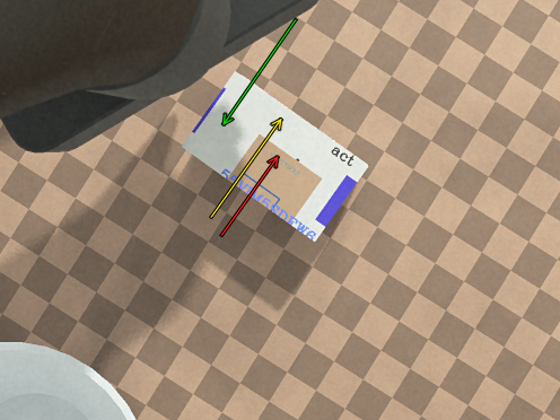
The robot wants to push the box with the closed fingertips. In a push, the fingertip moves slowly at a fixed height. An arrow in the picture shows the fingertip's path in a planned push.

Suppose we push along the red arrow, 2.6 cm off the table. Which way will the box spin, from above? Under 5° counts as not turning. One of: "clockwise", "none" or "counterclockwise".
none

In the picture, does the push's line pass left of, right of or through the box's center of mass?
Through it

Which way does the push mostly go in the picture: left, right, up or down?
up
